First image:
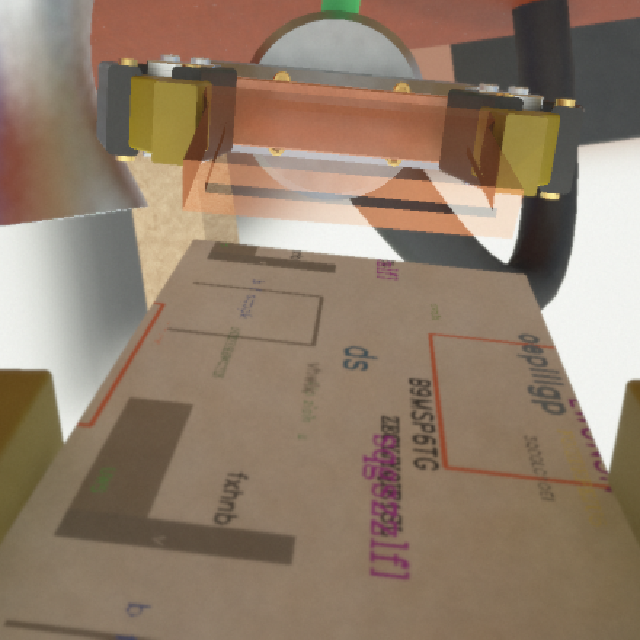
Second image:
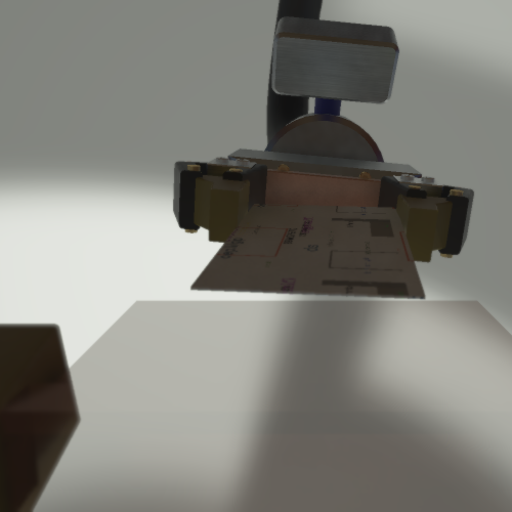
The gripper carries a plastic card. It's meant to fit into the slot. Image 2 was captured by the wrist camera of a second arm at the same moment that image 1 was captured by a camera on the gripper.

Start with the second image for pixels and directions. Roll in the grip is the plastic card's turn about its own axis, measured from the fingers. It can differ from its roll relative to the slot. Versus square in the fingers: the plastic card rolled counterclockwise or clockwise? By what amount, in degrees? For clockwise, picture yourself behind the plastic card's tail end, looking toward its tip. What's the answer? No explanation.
clockwise, 5 degrees

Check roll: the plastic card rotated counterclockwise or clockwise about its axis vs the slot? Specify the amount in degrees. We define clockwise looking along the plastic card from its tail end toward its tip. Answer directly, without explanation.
counterclockwise, 1 degree

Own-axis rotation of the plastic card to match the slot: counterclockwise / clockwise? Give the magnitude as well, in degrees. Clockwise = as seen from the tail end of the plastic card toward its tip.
clockwise, 1 degree

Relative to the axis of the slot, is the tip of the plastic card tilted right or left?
left

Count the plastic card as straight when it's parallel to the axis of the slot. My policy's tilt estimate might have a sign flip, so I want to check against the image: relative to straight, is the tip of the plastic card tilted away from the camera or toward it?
The tip is tilted away from the camera.

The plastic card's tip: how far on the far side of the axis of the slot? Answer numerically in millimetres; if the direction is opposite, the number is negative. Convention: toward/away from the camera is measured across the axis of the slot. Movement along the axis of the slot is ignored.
0.3
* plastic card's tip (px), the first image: (357, 258)
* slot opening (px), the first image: (351, 200)
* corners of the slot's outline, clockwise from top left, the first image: (206, 182), (496, 207), (494, 217), (206, 192)
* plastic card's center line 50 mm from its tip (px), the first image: (342, 445)
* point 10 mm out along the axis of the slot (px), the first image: (353, 223)
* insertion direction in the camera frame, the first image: [0.00, -0.46, 0.89]
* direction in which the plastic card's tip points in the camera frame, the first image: [0.08, -0.37, 0.93]
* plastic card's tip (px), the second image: (305, 293)
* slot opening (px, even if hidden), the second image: (307, 327)
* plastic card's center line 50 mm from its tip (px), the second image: (319, 232)
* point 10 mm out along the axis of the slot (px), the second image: (307, 309)
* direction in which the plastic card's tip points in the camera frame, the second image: [-0.08, 0.28, -0.96]
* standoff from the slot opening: 22.5 mm
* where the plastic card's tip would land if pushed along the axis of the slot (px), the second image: (305, 328)
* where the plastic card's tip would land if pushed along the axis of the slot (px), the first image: (353, 201)
